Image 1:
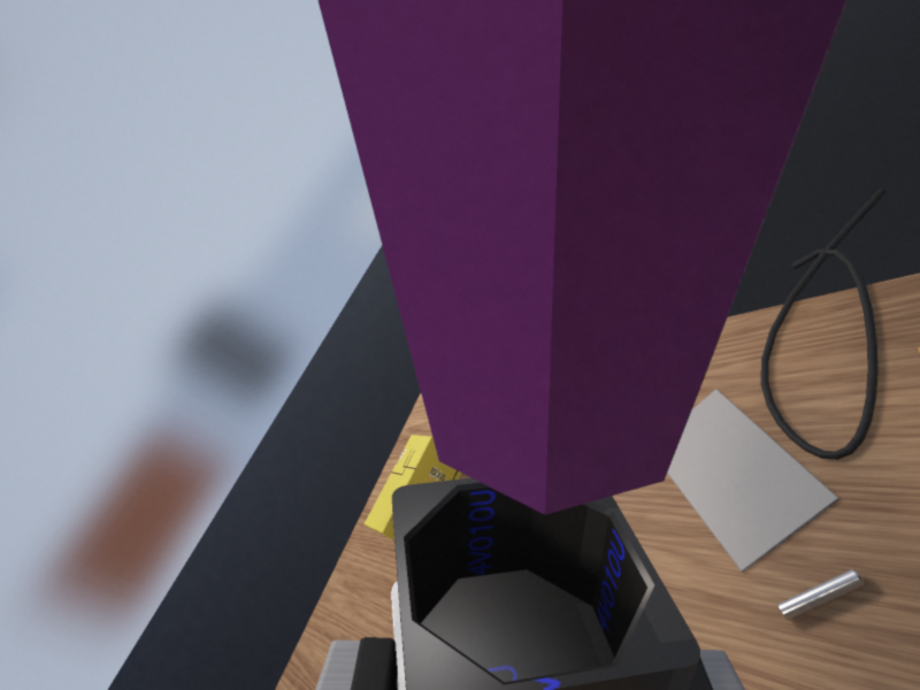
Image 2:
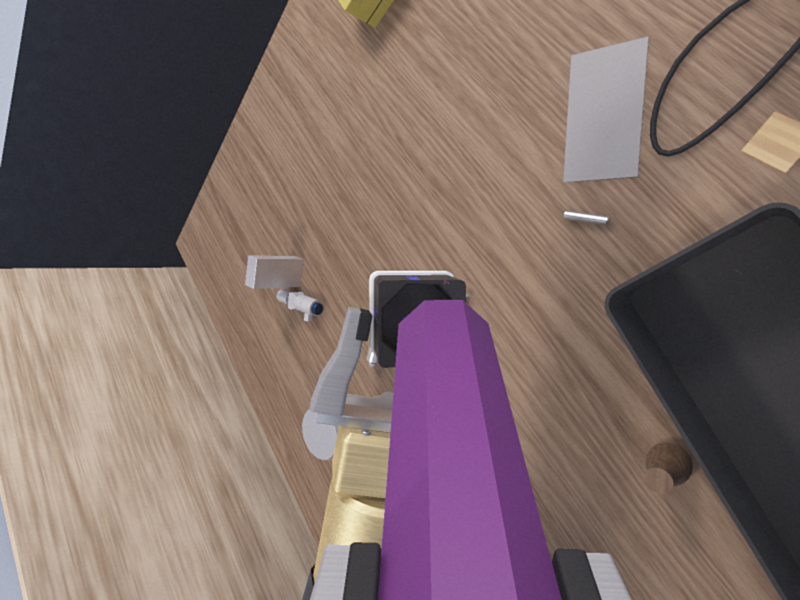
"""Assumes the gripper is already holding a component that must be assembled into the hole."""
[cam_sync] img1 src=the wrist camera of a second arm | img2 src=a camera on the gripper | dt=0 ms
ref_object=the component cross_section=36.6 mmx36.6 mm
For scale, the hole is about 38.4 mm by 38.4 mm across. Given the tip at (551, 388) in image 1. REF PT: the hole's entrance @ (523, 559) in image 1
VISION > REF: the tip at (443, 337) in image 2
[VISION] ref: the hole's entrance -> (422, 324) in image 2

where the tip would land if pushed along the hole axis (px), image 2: (426, 322)
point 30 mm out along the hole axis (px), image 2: (435, 337)
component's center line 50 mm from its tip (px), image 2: (450, 418)
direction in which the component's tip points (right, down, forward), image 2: [0.05, -0.46, 0.89]
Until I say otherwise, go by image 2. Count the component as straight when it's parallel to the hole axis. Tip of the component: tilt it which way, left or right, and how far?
10° to the left
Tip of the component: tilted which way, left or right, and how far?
10° to the right
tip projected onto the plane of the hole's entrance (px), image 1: (534, 554)
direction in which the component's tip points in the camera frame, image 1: [0.11, 0.66, 0.74]
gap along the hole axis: 34 mm
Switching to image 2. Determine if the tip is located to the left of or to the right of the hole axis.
right
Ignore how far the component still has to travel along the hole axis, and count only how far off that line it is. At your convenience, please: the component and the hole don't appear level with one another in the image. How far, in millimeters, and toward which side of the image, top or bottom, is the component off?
Toward the top, 1 mm
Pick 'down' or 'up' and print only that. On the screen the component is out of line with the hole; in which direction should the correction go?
down
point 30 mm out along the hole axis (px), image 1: (535, 418)
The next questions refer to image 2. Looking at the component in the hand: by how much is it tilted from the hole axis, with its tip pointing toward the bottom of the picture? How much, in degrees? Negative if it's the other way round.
-19
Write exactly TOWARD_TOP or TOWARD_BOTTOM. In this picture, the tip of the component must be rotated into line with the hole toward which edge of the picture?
TOWARD_BOTTOM
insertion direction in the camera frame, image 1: [0.00, 0.88, 0.47]
